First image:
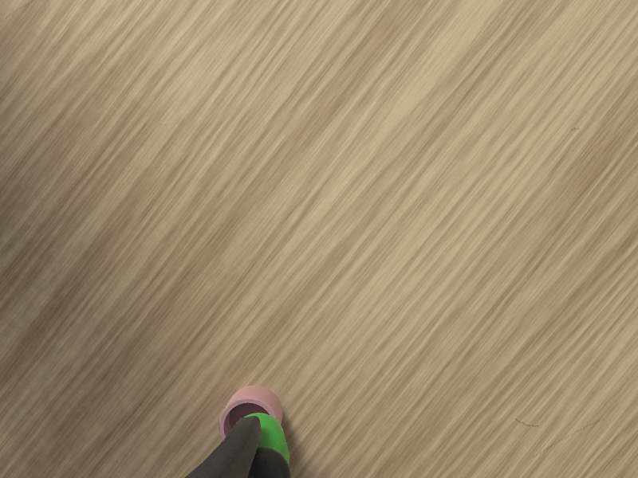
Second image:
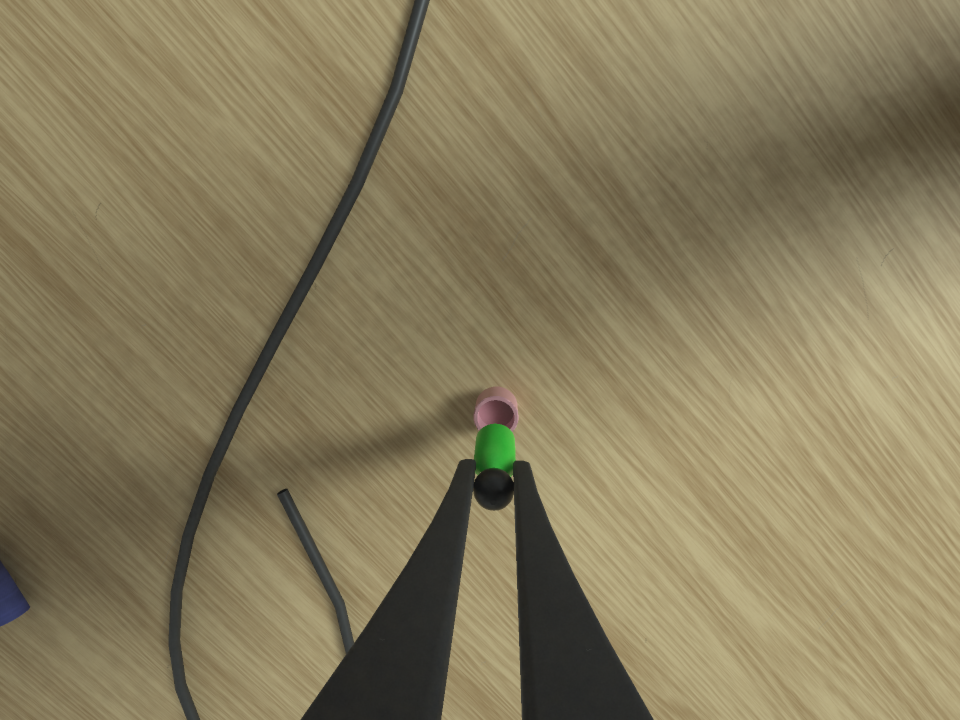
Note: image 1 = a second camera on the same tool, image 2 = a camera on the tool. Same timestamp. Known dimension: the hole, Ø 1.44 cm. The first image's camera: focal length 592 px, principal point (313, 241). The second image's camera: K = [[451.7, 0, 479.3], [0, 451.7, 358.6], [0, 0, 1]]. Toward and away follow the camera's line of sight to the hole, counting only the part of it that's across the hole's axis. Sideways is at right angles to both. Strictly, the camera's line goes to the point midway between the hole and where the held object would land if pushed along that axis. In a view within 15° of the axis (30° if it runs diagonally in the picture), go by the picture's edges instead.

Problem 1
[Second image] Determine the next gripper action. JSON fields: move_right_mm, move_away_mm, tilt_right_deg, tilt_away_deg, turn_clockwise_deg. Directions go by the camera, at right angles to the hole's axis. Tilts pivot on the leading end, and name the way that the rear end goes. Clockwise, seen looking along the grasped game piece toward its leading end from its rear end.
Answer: {"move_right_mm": -0.3, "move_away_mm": -4.3, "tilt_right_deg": -1, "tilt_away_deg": -10, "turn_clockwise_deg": 0}
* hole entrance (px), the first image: (248, 427)
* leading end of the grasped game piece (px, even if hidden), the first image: (257, 438)
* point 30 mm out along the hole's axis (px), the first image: (230, 468)
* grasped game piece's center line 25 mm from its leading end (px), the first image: (262, 473)
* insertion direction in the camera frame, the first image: [0.03, -0.01, 1.00]
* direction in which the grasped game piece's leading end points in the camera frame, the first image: [-0.13, 0.02, 0.99]
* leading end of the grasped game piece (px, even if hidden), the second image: (495, 440)
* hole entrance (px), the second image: (495, 417)
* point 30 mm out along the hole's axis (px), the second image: (493, 449)
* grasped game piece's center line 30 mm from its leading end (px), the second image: (493, 493)
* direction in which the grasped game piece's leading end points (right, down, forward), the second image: [0.05, -0.37, 0.93]
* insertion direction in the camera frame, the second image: [0.06, -0.21, 0.98]
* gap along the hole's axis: 11.6 mm
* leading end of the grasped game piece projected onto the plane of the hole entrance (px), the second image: (496, 428)
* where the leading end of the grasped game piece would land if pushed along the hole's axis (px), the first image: (263, 424)

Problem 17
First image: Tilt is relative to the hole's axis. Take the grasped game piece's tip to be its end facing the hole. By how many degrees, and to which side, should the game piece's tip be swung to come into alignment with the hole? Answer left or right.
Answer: 8 degrees, right
